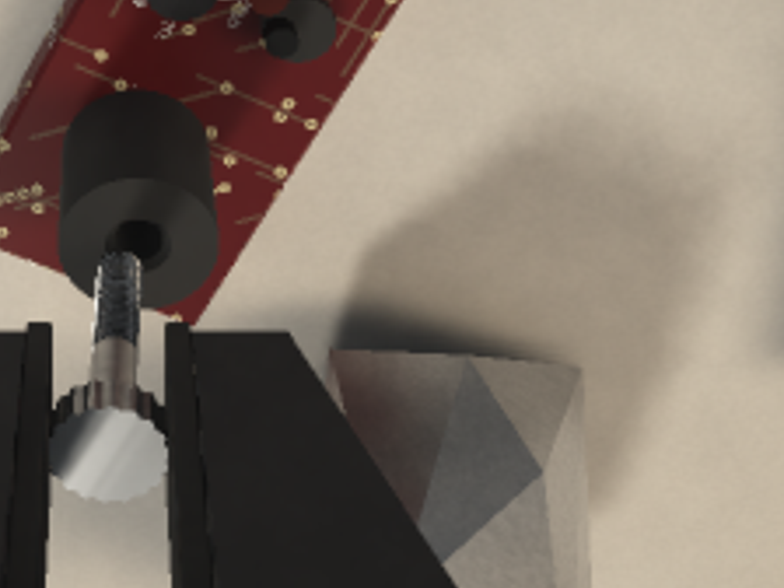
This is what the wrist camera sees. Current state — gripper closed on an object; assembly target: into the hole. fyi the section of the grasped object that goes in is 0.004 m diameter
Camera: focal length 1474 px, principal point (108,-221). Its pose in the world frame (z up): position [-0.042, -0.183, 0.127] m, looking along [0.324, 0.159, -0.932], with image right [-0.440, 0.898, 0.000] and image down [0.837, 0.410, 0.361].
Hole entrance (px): (138,245)
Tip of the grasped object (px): (120,267)
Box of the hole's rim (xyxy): [113, 225, 163, 266]
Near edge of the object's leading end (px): (119,249)
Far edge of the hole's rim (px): (138,266)
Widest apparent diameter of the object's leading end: 44 px
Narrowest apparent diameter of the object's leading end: 36 px
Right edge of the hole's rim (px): (163,245)
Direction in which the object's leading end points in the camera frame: [0.05, -0.36, 0.93]
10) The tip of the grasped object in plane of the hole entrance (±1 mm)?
Yes
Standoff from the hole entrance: 0 mm
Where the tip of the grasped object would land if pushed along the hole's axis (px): (120,265)
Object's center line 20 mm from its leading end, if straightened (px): (122,441)
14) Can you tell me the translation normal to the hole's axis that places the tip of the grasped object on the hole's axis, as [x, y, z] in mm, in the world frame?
[-2.7, 0.5, 0.0]
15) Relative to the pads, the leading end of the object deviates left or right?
Right
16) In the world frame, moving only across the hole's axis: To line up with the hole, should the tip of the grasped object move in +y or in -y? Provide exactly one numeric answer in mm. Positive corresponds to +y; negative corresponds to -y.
0
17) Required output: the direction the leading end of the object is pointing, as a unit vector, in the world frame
[-0.03, 0.04, -1.00]
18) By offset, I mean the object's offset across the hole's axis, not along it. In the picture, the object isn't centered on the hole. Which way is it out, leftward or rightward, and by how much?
Leftward, 2 mm
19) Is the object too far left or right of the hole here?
left
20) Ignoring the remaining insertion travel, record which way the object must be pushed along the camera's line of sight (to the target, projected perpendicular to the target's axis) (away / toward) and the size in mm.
Toward, 2 mm
